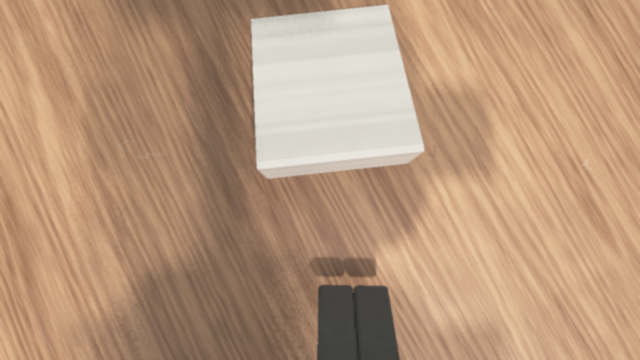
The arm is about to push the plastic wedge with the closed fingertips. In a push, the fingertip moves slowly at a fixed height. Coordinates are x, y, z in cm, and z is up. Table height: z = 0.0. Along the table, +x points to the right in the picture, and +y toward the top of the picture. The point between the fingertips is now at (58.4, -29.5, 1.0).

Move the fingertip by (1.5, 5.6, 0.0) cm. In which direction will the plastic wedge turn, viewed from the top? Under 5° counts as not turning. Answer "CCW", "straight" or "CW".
CCW

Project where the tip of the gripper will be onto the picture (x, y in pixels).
(398, 113)

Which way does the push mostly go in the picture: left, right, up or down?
up

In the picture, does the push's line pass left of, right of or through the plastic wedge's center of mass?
Right of it

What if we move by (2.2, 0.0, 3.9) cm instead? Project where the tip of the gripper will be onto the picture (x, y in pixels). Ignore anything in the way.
(473, 327)

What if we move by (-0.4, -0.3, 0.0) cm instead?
(338, 304)

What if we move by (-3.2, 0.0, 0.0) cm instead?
(245, 296)
